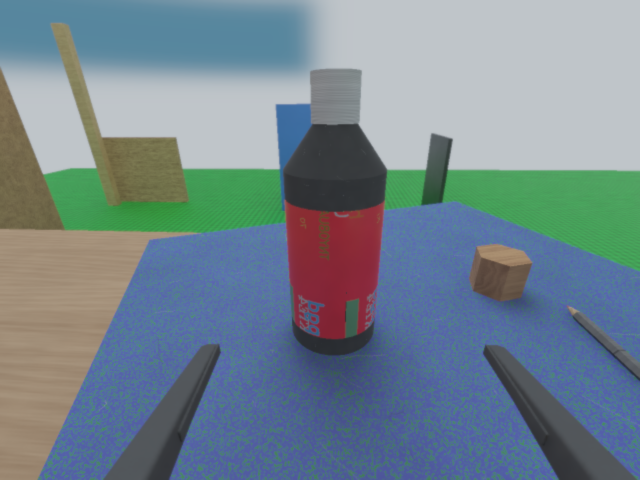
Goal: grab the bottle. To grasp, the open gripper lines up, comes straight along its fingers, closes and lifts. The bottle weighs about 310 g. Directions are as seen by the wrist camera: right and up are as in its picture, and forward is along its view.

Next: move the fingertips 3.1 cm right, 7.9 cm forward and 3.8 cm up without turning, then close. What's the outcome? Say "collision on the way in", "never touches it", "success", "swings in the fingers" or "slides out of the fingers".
collision on the way in

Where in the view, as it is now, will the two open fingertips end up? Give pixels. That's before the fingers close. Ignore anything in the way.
(308, 245) and (463, 245)

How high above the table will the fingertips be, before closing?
7.2 cm

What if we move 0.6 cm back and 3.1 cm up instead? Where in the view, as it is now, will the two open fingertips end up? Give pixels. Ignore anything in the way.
(214, 268) and (492, 268)

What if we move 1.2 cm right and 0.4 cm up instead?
(251, 338) and (515, 339)
